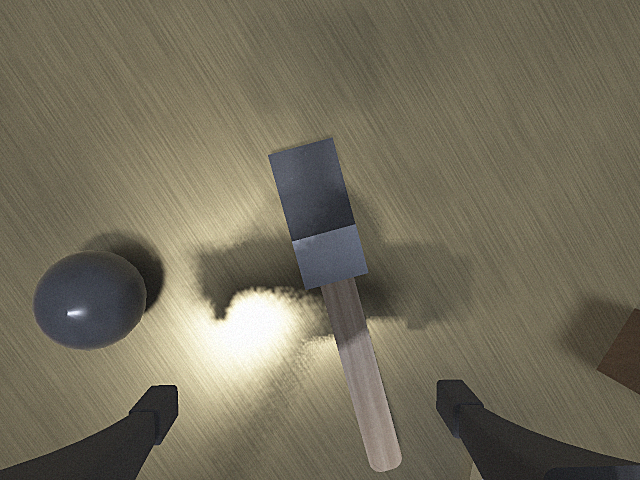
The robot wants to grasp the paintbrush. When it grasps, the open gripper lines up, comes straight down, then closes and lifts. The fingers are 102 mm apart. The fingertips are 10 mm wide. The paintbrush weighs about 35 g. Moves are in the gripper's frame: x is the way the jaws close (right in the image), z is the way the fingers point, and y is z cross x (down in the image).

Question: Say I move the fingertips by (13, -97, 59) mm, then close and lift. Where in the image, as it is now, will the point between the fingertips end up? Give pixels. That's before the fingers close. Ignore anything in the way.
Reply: (331, 165)

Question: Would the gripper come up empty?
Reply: No.
